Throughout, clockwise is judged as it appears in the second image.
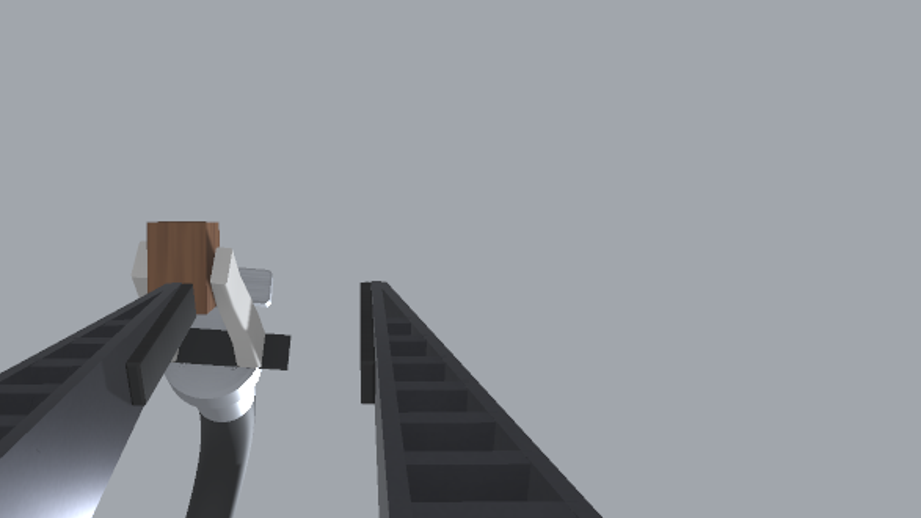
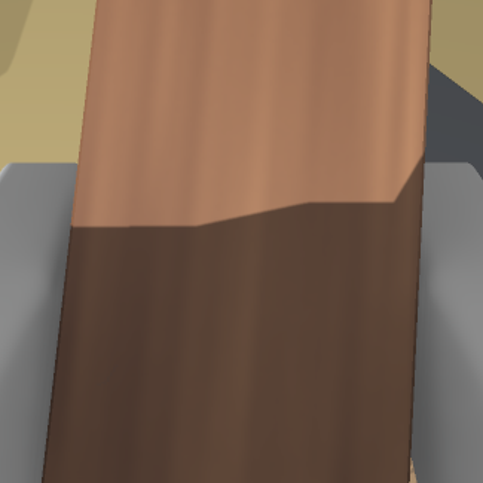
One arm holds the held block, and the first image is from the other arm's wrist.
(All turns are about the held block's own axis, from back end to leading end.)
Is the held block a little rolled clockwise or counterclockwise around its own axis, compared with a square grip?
clockwise

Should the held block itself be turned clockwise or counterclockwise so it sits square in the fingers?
counterclockwise

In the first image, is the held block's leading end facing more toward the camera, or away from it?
toward
